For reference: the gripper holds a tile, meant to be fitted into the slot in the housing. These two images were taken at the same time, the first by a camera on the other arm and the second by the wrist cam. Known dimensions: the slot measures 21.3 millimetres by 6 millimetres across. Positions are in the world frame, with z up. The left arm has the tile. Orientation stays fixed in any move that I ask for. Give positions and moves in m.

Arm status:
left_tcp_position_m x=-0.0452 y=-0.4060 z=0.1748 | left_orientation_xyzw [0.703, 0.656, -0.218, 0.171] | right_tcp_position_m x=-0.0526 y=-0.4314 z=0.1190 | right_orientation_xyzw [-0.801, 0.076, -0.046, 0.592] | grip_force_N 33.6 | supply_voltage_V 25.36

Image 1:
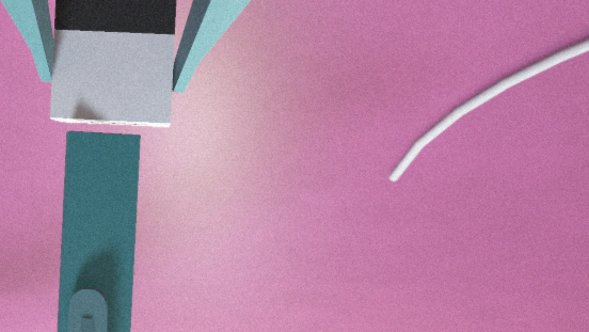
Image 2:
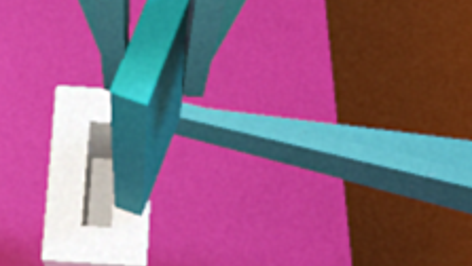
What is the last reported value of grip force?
33.6 N

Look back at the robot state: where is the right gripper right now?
x=-0.0526 y=-0.4314 z=0.1190
